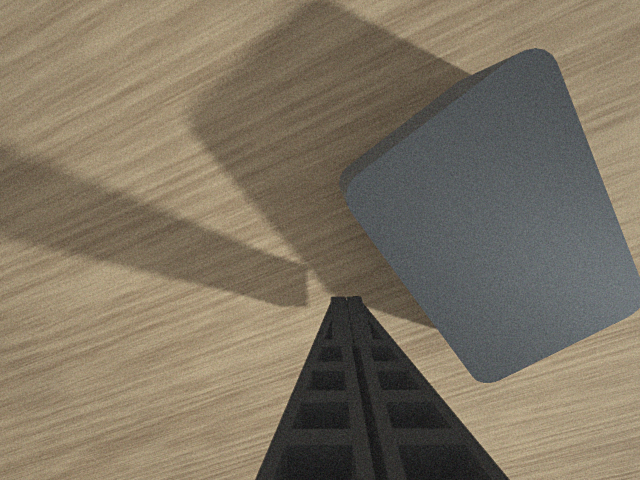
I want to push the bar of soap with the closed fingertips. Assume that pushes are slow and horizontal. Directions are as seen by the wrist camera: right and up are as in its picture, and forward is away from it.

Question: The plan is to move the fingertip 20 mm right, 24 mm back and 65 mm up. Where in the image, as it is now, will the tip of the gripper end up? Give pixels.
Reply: (419, 125)

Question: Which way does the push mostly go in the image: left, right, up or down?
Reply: up

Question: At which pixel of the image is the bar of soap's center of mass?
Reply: (479, 238)

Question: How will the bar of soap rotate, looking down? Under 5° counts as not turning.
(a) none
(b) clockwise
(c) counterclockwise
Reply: b
